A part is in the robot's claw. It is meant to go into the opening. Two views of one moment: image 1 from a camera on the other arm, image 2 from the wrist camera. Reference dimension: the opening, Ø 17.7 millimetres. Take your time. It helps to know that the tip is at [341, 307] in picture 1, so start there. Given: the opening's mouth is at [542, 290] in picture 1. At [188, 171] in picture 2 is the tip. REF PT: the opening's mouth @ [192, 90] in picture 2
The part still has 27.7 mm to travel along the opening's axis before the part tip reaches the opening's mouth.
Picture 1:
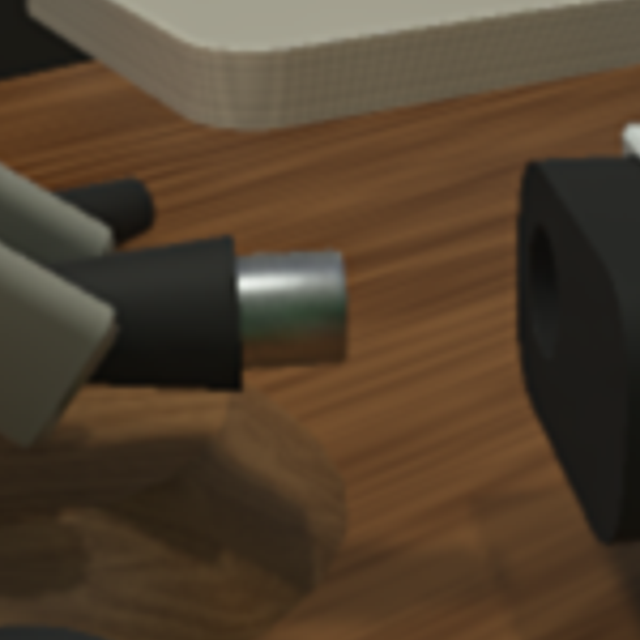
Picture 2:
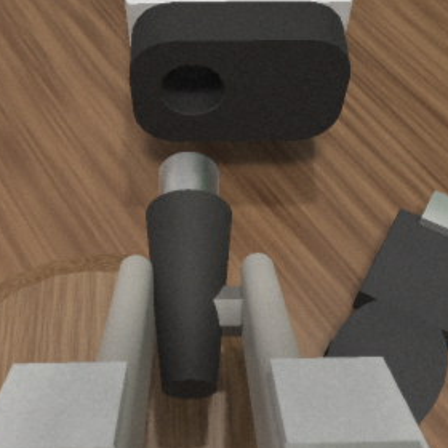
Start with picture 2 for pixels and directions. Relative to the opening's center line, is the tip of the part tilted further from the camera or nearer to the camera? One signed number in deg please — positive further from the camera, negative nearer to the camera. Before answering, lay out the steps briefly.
If it were straight, the part would be seen about 50° from end-on
It's seen about 50° from end-on
Its back end leans 50 - 50 = 0°
Final answer: 0

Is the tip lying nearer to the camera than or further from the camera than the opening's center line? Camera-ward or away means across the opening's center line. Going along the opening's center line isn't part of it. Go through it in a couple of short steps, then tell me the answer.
Picture 2: tip at [188, 171], opening at [192, 90]
Picture 1: tip at [341, 307], opening at [542, 290]
Let g be the gap along the axis, d the offset away from picture 2's camera, and s the offset to the right in picture 2
s ≈ -1.1 mm
In picture 2 it looks 19.7 mm out along the axis: 0.69 g + 0.73 d = 19.7
In picture 1 it looks 27.3 mm out along the axis: 0.98 g + 0.09 d - 0.2 s = 27.3
Solving: g = 27.5 mm, d = 1.0 mm
Final answer: further

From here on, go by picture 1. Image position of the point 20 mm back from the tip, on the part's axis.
[194, 316]

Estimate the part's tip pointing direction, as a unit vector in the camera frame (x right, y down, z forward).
[0.99, -0.05, 0.13]

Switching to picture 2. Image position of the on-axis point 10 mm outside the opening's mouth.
[192, 117]

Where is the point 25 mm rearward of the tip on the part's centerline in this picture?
[189, 252]

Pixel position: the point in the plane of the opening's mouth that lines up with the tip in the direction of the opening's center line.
[188, 93]

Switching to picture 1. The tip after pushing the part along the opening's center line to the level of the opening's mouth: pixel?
[540, 294]

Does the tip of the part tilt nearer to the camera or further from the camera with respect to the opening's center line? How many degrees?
0°

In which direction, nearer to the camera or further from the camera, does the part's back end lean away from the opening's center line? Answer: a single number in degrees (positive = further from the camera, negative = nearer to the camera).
0
